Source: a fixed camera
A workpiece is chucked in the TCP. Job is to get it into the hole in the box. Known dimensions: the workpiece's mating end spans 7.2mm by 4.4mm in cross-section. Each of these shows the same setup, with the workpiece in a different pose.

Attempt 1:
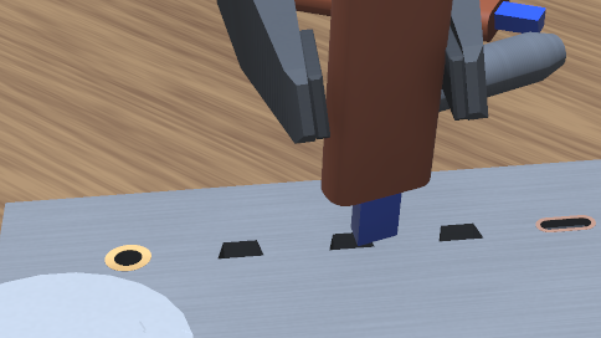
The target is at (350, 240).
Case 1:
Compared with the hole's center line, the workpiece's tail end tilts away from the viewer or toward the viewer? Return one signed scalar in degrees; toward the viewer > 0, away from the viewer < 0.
7
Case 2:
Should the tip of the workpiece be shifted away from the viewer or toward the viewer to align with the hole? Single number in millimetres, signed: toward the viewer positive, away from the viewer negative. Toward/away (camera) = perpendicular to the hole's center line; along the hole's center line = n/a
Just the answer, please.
-2.0
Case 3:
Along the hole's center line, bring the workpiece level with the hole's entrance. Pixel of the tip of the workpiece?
(371, 247)
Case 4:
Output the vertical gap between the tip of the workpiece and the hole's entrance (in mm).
2.7

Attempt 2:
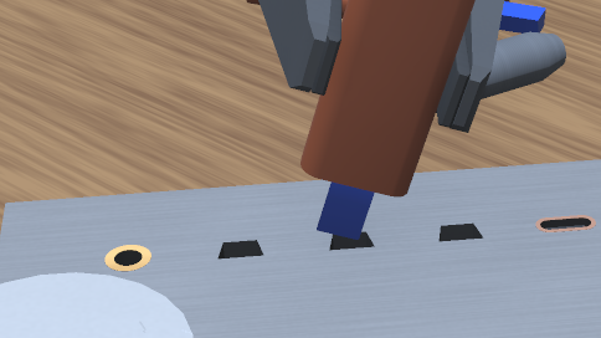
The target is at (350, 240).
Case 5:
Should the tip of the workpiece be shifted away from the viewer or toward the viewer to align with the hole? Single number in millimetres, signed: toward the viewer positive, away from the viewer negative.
2.1
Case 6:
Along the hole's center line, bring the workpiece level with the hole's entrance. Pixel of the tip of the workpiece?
(337, 234)
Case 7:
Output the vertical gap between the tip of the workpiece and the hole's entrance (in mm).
1.2

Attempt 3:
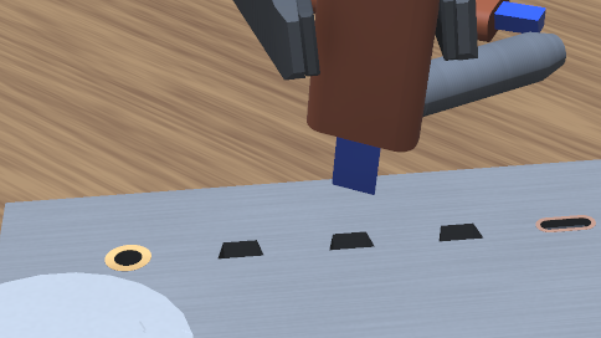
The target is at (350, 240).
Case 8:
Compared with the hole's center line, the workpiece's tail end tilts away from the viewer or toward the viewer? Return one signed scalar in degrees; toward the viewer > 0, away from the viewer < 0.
6
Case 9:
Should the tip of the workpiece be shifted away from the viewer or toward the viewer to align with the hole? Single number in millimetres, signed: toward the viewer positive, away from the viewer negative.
2.5
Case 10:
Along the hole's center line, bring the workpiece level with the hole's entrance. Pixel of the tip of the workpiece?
(358, 231)
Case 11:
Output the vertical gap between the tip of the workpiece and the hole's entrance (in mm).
9.6

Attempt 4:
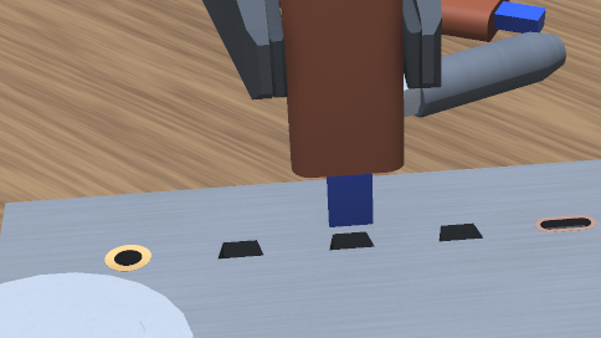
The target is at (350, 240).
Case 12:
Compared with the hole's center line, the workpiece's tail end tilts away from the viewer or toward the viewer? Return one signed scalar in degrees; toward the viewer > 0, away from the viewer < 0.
0
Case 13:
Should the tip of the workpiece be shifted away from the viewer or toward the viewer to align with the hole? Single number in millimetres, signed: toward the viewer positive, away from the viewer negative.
0.0
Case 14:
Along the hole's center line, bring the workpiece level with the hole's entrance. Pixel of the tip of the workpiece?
(350, 240)
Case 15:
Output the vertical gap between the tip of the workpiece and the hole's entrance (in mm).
4.3

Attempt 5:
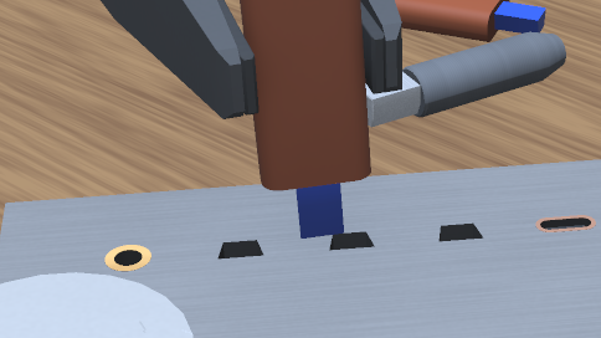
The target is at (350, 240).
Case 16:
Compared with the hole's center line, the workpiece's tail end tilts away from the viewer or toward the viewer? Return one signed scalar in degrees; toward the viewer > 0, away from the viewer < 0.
-1
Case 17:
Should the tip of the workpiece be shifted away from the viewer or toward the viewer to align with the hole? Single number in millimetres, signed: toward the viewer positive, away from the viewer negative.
3.2
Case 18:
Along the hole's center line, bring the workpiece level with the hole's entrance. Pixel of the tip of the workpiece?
(320, 230)
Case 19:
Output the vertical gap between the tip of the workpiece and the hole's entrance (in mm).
0.3

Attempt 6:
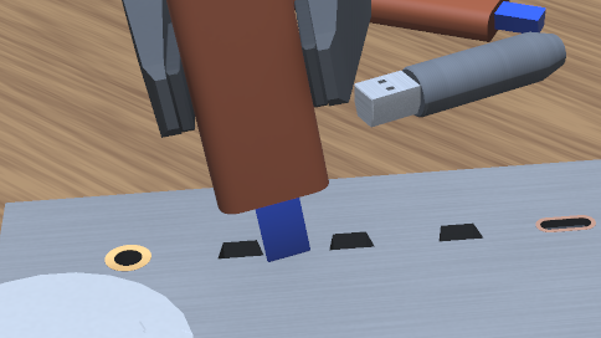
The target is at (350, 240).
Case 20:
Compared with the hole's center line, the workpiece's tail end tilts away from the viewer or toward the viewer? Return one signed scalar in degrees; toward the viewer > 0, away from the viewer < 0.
-5
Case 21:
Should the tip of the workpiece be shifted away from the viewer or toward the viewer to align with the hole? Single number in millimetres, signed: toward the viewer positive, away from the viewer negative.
-3.5
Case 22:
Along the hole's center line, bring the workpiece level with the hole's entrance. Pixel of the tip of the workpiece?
(286, 256)
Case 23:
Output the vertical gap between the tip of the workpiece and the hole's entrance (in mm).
1.0

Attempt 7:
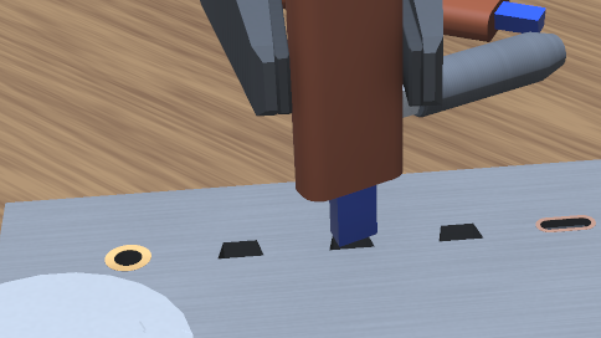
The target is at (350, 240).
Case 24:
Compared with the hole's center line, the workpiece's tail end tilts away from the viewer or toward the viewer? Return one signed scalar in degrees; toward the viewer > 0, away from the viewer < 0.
0
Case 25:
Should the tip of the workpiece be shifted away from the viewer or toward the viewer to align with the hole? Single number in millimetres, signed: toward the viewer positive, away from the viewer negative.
-1.2
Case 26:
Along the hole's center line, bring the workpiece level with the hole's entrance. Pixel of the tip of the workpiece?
(351, 244)
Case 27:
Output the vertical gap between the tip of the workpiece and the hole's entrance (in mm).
2.0

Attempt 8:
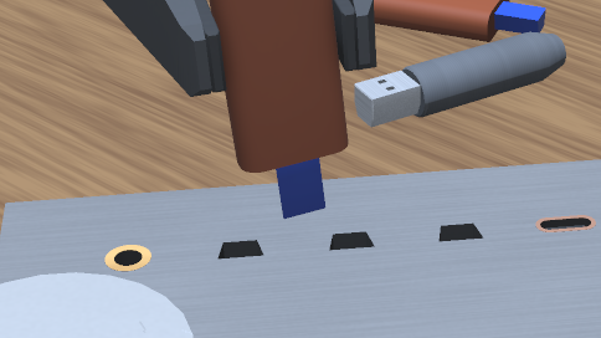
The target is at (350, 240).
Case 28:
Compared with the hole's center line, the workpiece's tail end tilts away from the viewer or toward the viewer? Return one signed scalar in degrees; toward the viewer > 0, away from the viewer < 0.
0
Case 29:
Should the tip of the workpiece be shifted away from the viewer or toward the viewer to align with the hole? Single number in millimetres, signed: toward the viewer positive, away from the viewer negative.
2.5
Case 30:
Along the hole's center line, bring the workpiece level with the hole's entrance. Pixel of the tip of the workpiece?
(302, 234)
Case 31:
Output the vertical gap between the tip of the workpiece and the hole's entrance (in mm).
5.3
